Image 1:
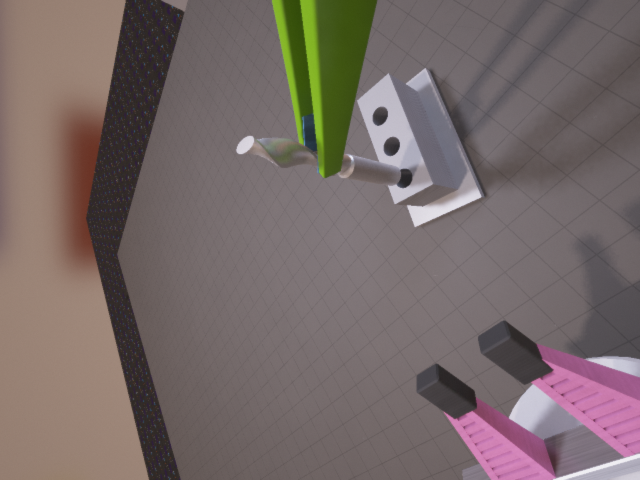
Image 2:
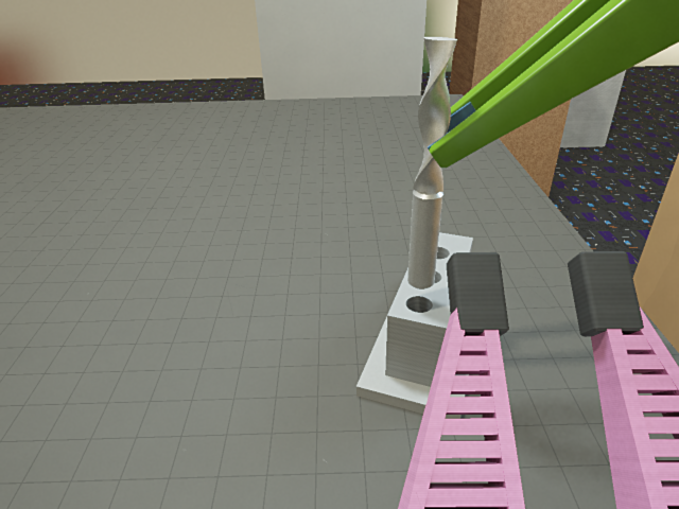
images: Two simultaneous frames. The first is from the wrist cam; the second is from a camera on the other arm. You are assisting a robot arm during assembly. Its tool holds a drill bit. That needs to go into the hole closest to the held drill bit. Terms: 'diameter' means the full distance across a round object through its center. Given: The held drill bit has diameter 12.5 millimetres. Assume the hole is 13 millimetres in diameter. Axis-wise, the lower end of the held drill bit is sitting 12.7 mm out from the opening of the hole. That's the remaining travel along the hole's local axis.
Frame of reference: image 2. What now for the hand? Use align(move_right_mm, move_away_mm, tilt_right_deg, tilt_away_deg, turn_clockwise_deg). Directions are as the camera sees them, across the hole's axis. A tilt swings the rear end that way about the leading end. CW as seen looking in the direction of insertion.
align(0.0, -0.1, 0, 0, 0)

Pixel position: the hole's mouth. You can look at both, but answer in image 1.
x=403, y=178

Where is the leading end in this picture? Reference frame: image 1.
x=393, y=176

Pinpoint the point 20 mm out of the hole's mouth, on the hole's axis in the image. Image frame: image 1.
x=386, y=174

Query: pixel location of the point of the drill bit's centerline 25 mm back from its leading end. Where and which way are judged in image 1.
x=369, y=171

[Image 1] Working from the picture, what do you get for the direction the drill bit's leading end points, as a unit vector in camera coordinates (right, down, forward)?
[0.70, -0.03, 0.72]

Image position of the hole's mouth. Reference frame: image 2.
x=419, y=304

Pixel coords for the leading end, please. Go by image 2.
x=420, y=283

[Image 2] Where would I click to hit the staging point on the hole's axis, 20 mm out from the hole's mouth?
x=421, y=270

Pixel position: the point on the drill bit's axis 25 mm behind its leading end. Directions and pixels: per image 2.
x=424, y=237

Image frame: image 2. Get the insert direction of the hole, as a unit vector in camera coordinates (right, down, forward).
[0.02, 0.84, 0.54]

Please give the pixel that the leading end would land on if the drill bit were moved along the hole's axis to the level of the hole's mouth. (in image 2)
x=419, y=304

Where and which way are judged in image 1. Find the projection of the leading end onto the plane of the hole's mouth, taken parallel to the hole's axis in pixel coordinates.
x=403, y=178

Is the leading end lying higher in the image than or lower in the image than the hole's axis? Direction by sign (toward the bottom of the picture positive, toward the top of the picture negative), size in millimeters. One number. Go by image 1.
0.0
